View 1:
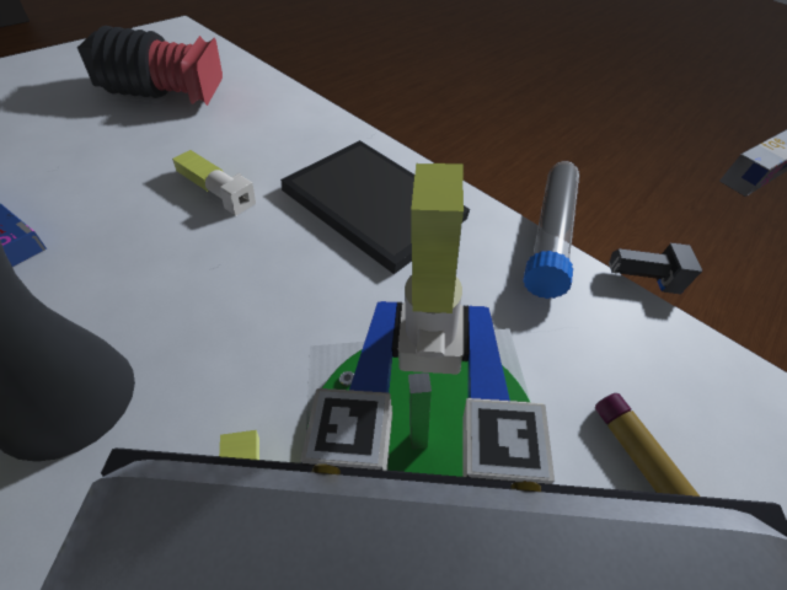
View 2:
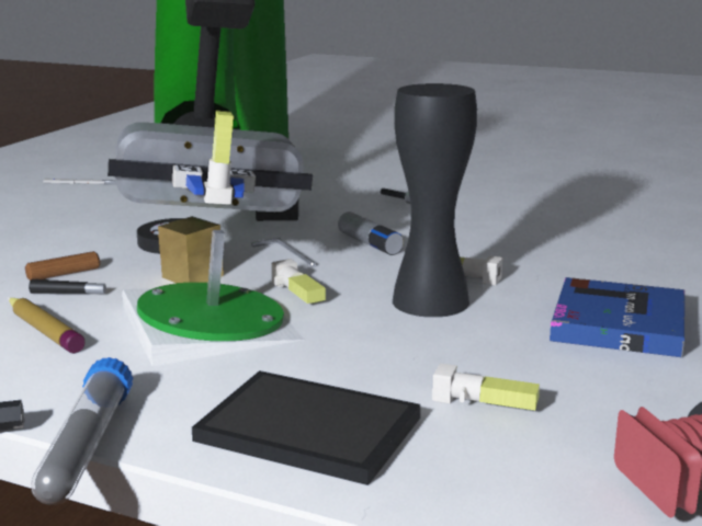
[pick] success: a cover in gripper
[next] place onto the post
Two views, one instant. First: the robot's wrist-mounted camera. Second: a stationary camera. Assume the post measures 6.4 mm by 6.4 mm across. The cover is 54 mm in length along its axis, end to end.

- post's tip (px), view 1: (419, 382)
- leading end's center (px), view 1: (430, 346)
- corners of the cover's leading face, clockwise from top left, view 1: (403, 321), (460, 324), (460, 375), (398, 371)
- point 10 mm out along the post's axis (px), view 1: (419, 366)
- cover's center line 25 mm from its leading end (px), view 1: (433, 288)
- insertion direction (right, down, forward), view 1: [0.04, 0.62, 0.78]
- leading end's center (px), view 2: (217, 200)
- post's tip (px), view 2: (218, 231)
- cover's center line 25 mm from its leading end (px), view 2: (220, 160)
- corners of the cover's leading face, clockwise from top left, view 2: (203, 196), (228, 198), (231, 204), (205, 202)
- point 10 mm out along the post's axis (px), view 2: (220, 216)
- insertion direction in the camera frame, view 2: [-0.12, 0.95, 0.29]
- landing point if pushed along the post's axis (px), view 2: (214, 231)
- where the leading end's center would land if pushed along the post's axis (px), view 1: (428, 381)

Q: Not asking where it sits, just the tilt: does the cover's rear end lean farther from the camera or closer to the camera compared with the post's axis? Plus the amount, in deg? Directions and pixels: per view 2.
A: 0°

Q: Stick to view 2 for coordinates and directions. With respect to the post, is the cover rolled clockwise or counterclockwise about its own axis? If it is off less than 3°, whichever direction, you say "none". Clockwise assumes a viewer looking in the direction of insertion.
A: clockwise

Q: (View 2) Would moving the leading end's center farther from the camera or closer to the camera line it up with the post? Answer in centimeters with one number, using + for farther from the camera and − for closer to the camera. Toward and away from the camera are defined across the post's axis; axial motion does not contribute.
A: +0.09

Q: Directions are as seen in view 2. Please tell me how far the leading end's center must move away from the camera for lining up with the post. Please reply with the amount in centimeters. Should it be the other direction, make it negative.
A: +0.09

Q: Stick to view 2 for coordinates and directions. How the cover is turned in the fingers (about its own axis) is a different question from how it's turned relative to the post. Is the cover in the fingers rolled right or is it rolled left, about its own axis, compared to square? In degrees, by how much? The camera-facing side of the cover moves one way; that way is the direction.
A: 0°

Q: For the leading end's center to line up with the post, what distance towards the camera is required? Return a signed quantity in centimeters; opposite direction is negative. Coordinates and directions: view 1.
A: +0.05
